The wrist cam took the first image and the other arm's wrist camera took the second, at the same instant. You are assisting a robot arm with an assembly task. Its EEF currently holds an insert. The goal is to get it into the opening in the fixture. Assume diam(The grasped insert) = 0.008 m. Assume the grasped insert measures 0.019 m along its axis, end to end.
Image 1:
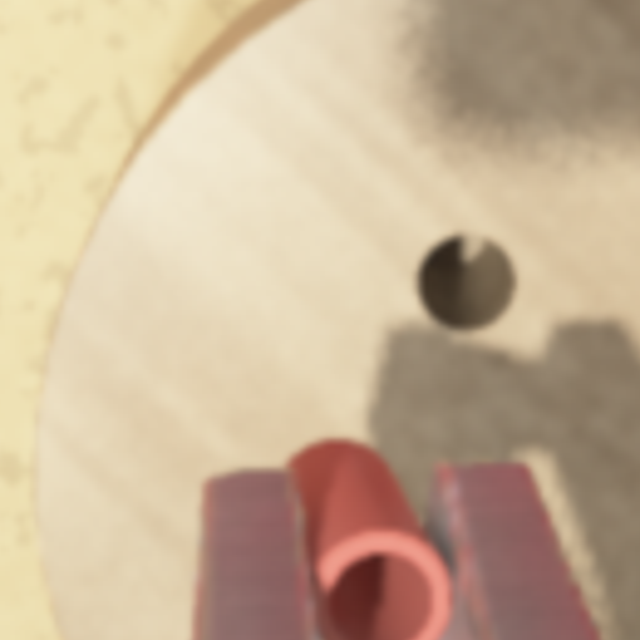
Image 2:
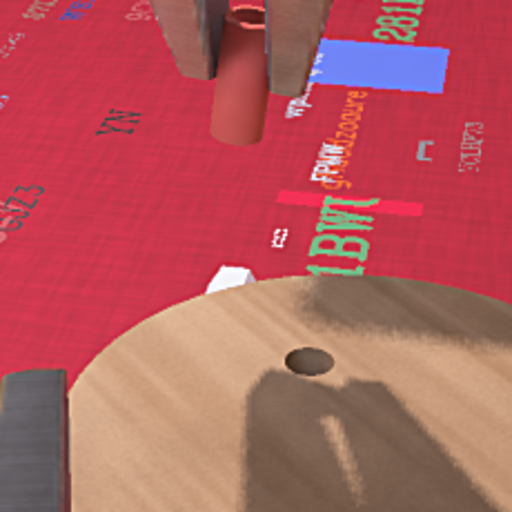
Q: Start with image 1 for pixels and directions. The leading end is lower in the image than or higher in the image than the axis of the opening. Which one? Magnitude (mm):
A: 5 mm lower

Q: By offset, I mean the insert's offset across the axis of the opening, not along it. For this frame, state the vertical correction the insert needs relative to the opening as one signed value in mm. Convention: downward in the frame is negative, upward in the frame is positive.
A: +5 mm

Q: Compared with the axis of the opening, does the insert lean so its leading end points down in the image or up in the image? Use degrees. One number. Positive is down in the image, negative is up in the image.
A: 0

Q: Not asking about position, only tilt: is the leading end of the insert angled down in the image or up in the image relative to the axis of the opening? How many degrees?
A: 0 deg

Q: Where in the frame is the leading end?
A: (335, 498)

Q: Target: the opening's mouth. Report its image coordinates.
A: (466, 282)

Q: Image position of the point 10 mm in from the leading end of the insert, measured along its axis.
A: (357, 549)

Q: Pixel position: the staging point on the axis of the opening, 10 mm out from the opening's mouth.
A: (476, 308)

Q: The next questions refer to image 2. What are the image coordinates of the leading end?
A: (236, 132)

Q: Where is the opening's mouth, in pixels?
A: (309, 361)

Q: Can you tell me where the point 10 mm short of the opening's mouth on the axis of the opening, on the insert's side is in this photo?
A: (311, 309)

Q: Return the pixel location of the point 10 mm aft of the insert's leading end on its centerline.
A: (244, 73)

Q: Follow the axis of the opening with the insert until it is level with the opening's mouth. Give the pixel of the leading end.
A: (234, 370)

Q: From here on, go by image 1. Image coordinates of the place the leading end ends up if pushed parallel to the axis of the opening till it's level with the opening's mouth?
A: (325, 346)
